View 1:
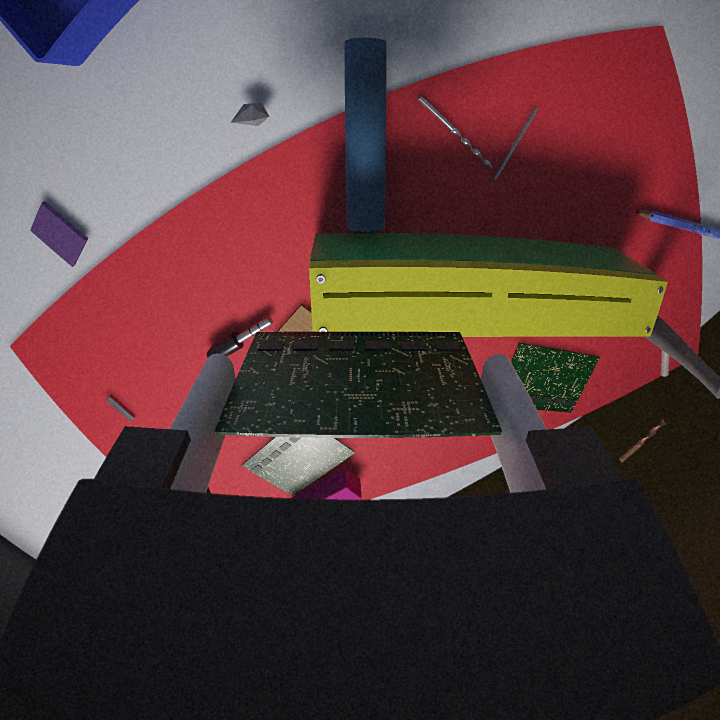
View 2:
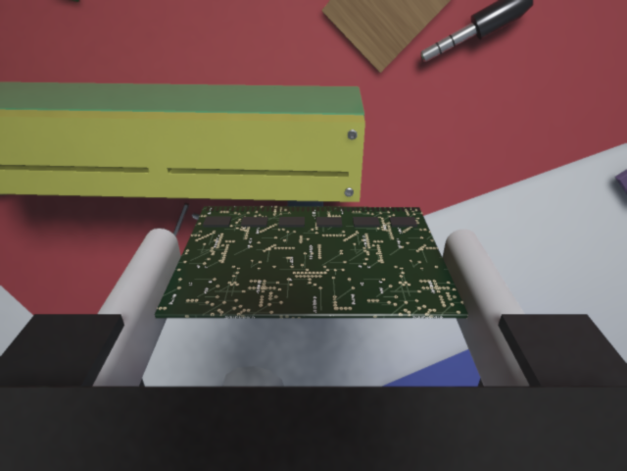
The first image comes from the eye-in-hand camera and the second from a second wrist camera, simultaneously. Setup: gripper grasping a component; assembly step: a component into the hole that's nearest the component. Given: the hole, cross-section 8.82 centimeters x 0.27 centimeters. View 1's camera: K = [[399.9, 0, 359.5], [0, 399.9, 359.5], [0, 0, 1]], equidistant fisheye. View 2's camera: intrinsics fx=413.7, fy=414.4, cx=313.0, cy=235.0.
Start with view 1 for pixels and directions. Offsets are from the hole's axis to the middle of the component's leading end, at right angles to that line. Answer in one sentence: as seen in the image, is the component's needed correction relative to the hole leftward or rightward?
Its needed correction is rightward.

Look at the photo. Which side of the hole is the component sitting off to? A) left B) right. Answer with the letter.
A

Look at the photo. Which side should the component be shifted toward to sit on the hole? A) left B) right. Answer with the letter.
B

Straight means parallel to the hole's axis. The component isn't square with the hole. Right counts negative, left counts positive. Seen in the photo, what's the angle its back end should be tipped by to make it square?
-3°

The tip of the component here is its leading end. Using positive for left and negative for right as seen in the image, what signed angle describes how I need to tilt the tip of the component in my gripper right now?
3°
